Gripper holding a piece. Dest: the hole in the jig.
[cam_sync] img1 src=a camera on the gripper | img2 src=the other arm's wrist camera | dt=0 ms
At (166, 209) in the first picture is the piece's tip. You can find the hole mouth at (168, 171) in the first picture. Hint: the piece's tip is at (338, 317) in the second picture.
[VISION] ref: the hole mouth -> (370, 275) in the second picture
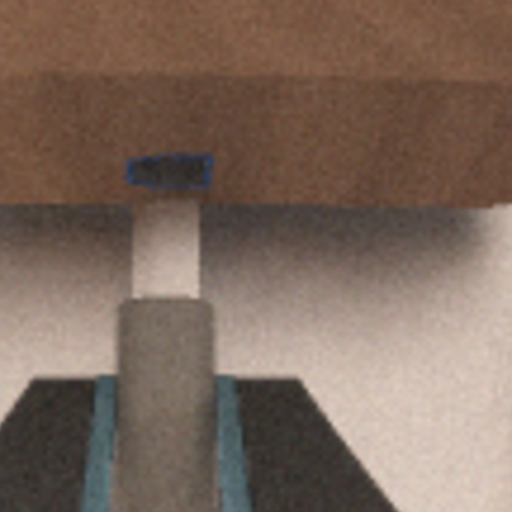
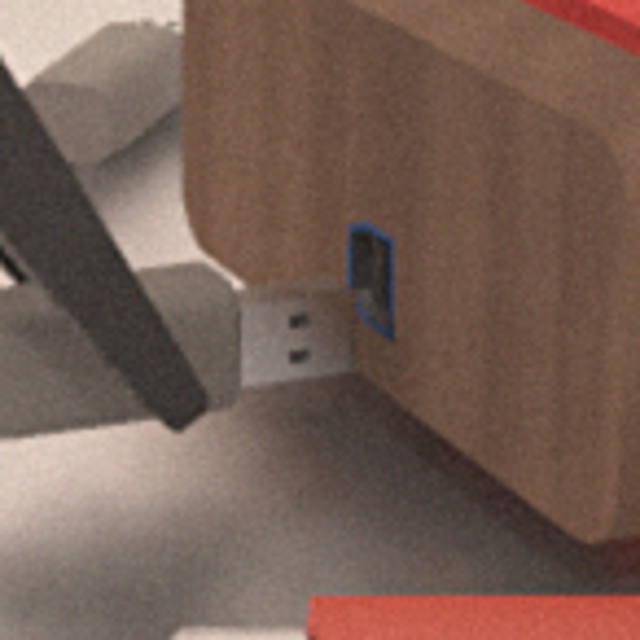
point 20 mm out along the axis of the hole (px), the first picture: (168, 347)
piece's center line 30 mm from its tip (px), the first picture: (165, 474)
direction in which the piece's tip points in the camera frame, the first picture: [0.00, -0.98, 0.20]
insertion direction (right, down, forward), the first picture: [0.00, -0.98, 0.20]
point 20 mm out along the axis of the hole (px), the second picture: (170, 302)
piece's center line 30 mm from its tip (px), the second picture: (36, 359)
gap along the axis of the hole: 3.1 mm
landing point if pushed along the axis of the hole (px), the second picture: (368, 313)
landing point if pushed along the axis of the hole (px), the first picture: (166, 183)
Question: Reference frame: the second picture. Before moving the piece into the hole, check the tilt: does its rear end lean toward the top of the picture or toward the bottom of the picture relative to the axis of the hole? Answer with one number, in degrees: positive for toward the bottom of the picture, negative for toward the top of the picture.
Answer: 0
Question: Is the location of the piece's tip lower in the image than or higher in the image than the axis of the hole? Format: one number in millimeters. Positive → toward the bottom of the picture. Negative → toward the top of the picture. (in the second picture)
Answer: 3.5
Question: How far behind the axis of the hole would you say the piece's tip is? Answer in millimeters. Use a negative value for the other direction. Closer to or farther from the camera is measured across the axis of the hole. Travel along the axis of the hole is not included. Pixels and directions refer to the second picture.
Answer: 1.8
